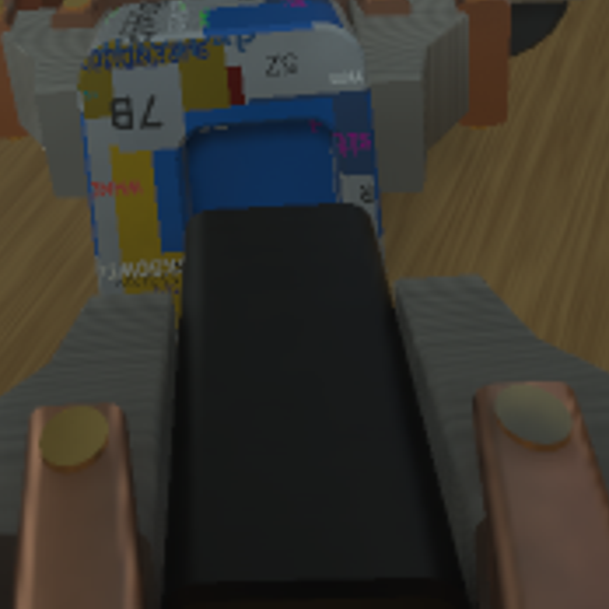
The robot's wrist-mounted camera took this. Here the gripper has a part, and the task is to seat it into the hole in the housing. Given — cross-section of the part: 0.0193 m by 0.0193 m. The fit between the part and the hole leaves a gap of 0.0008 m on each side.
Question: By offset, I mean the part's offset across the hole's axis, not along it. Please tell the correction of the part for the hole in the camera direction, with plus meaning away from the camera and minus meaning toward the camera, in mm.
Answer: +4.2 mm

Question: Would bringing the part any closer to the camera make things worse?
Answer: Yes
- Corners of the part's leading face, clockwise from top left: [188, 211], [365, 202], [372, 347], [203, 354]
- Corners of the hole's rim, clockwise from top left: [179, 132], [335, 120], [349, 273], [194, 283]
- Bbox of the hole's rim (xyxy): [179, 120, 349, 283]
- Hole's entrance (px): [264, 202]
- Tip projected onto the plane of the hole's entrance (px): [269, 171]

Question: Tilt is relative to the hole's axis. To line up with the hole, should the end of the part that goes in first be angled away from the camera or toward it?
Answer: away

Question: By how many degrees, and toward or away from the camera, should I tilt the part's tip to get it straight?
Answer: 10 degrees, away from the camera.
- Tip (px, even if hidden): [282, 280]

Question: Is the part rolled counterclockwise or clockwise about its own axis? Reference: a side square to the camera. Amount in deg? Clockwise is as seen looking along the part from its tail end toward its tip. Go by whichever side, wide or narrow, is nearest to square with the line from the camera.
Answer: Clockwise, 1°

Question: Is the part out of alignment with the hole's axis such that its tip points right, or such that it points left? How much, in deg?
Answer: Right, 1°
